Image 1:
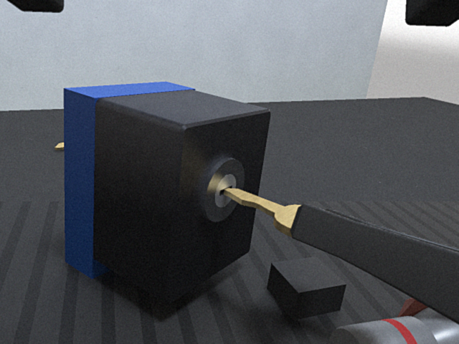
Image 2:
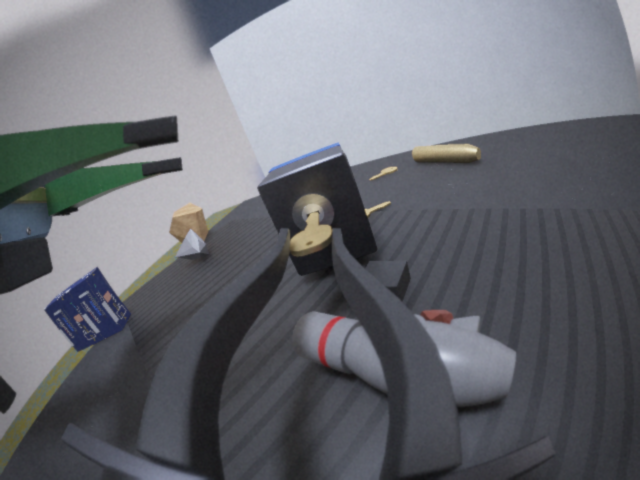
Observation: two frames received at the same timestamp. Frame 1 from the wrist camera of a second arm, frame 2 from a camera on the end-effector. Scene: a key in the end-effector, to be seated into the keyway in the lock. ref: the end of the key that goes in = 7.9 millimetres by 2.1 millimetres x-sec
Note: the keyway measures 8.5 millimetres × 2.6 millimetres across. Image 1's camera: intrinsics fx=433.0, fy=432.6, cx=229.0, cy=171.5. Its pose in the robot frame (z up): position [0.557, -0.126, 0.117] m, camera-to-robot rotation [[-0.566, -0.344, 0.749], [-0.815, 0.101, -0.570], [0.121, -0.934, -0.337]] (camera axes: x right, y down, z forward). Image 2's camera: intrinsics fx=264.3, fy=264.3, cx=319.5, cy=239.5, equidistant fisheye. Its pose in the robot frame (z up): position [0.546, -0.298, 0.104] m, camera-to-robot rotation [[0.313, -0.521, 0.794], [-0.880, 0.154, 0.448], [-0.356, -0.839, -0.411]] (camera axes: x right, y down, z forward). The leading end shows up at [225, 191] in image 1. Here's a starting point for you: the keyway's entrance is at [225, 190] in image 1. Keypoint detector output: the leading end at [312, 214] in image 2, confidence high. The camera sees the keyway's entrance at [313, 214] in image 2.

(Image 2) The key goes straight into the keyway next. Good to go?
Yes. It's lined up and straight, so push it straight in.

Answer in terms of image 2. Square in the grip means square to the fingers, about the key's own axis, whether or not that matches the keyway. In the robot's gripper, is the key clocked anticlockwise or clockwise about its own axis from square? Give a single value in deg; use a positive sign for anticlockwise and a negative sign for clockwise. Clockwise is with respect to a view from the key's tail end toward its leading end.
+20.9
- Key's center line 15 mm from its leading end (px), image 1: [257, 203]
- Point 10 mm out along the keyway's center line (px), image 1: [246, 198]
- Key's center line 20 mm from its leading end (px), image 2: [311, 226]
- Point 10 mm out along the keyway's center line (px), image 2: [312, 220]
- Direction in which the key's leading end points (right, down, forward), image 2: [0.00, -0.44, 0.90]
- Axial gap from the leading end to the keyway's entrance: 0 mm
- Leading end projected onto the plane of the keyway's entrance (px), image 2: [312, 214]
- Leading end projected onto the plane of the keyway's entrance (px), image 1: [225, 191]
